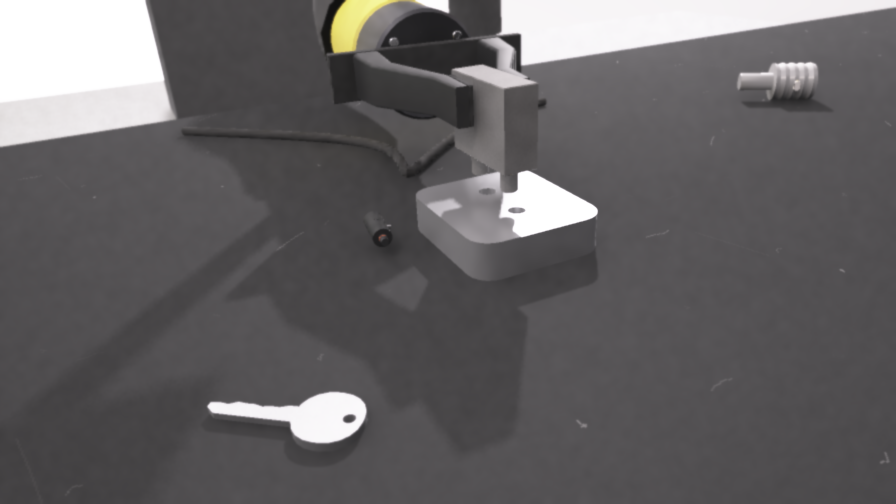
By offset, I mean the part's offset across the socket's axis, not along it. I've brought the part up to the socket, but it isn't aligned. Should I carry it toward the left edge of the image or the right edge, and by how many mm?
The right edge, 3.1 mm
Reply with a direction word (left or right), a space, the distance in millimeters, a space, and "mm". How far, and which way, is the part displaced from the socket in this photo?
left 3.1 mm
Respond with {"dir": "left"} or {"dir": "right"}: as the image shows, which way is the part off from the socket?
{"dir": "left"}
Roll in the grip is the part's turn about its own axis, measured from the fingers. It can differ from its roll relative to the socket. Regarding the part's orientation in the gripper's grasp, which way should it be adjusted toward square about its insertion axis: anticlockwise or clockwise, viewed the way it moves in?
Clockwise
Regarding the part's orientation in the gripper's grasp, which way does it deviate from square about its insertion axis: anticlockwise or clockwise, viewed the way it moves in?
Anticlockwise
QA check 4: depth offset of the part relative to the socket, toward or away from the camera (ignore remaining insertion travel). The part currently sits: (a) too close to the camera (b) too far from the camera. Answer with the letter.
b
